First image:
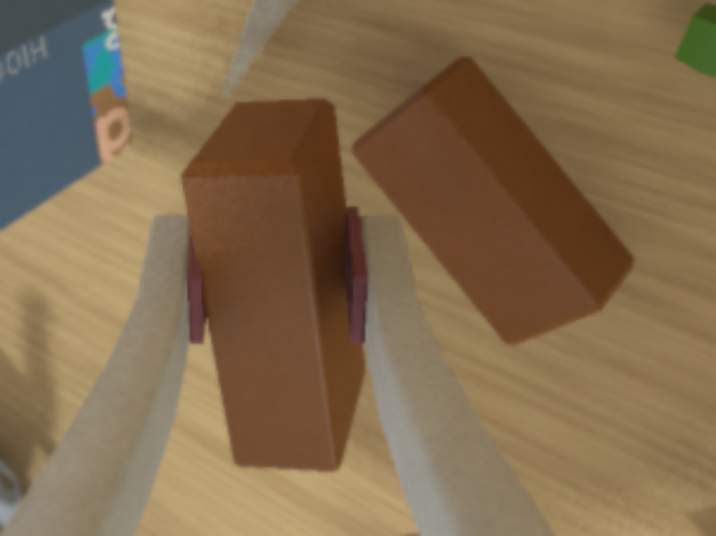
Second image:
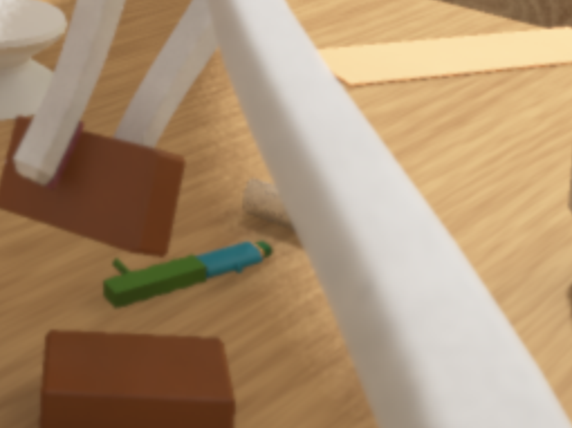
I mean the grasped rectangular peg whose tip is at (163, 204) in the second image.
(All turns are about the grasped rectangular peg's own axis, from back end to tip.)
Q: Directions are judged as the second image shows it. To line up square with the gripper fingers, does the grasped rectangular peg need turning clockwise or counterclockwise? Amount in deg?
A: Clockwise, 14°
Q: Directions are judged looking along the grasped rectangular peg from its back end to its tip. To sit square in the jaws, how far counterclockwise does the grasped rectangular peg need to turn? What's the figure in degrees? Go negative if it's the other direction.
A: +14
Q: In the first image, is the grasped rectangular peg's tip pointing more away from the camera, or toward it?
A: Away
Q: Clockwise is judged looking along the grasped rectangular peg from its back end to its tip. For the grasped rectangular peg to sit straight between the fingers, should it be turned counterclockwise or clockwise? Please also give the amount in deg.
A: Counterclockwise, 14°
